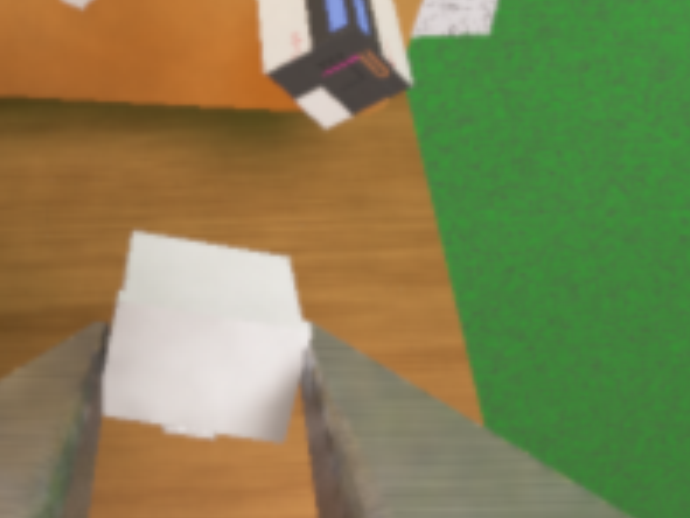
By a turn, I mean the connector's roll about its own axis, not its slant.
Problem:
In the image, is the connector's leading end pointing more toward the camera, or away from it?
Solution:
away

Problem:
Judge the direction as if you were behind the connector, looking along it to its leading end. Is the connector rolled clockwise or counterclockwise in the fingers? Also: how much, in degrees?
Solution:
10.9° clockwise

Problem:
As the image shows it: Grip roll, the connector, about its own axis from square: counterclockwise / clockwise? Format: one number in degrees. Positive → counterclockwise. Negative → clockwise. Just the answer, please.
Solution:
-10.9

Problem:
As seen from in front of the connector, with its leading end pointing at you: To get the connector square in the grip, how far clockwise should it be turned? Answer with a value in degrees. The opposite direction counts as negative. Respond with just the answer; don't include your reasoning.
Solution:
10.9
